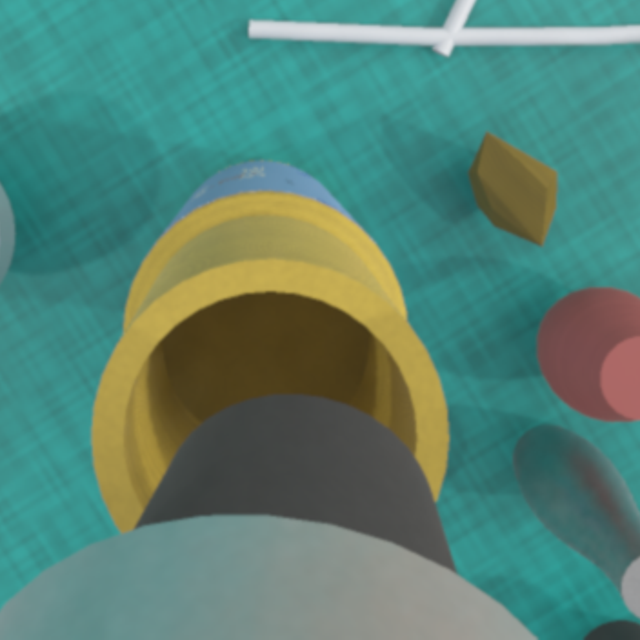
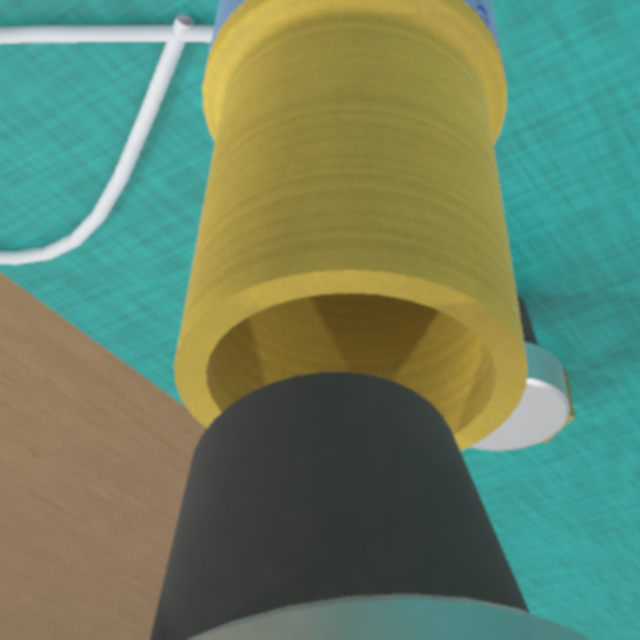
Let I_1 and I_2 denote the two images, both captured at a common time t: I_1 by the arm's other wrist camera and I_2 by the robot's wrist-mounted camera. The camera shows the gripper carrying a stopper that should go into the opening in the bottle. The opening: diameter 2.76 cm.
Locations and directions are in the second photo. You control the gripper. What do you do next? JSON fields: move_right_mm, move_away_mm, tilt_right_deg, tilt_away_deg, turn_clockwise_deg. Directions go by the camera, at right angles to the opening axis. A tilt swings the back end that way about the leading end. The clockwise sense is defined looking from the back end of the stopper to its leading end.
{"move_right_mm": 2.1, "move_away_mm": 2.9, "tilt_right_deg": -6, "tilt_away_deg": 14, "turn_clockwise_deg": 0}
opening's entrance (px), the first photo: (270, 437)
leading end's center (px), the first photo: (296, 516)
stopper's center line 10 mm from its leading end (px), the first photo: (287, 605)
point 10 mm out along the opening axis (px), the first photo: (272, 478)
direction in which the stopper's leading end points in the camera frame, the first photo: [0.11, -0.26, 0.96]
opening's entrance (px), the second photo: (351, 384)
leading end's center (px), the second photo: (325, 473)
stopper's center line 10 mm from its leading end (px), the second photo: (334, 578)
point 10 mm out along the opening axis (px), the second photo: (349, 482)
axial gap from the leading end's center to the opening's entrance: 10.8 mm
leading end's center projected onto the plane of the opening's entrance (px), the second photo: (329, 366)
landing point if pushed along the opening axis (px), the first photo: (291, 468)

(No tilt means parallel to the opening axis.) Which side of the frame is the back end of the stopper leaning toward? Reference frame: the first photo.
Left

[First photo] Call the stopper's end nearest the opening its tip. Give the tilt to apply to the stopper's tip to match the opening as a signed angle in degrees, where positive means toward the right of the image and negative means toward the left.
-7.2°
